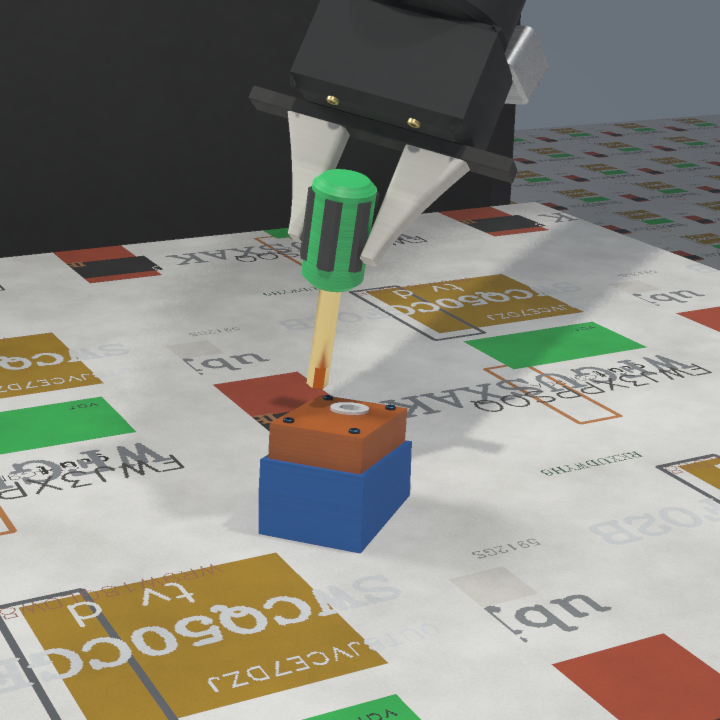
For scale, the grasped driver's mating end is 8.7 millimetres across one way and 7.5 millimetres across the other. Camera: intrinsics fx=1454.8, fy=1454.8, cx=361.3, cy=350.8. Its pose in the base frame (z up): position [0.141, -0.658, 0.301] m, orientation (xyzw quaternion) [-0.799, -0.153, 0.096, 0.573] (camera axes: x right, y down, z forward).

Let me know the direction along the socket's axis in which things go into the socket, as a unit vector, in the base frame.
[0.00, -0.12, -0.99]
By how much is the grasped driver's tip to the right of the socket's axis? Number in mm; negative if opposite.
-14
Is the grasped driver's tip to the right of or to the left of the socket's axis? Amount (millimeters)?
Left, 14 mm
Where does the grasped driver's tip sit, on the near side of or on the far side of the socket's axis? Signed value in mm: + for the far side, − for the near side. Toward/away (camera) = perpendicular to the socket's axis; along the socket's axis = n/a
-2
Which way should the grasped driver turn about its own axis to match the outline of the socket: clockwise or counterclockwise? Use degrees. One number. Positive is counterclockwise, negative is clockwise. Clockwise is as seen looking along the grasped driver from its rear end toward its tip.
3
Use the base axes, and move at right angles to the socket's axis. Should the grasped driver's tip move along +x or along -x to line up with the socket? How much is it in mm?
+x, 12 mm
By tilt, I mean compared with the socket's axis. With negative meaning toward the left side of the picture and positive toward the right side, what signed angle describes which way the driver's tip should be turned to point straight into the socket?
+4°
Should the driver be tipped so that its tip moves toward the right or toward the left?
Its tip should move toward the right.
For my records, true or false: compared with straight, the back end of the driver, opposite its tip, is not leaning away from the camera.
True
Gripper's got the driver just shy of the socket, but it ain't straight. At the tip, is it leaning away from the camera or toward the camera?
Away
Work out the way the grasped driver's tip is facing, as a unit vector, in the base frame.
[-0.16, 0.10, -0.98]
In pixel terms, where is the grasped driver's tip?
(317, 385)
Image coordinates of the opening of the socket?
(349, 407)
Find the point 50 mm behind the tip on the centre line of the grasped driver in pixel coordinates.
(332, 272)
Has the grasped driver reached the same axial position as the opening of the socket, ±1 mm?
No
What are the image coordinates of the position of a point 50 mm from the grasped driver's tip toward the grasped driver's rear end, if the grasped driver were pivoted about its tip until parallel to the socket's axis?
(324, 262)
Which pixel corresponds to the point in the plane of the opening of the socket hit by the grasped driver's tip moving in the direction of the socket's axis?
(315, 406)
